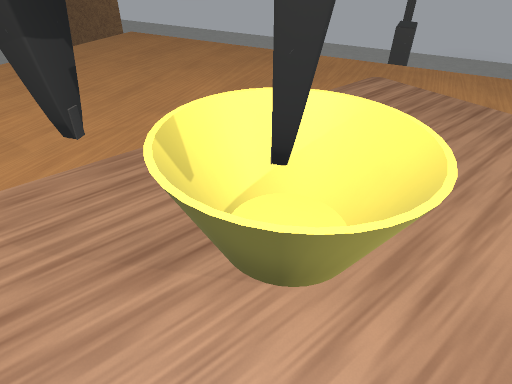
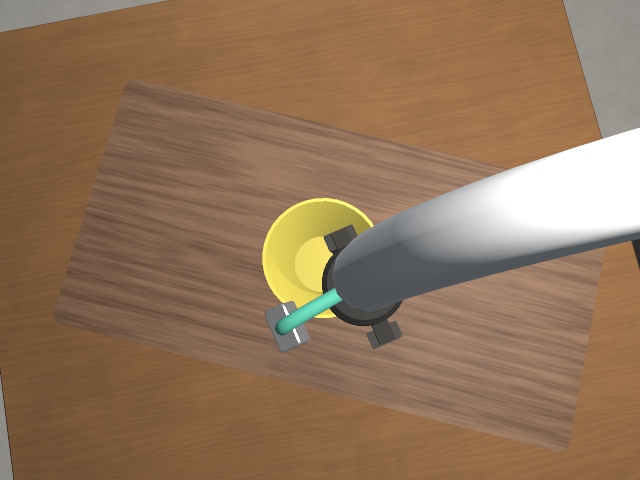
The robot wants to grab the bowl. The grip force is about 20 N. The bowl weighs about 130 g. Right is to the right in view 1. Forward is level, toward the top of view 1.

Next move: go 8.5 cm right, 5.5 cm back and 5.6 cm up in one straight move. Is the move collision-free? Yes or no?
Yes
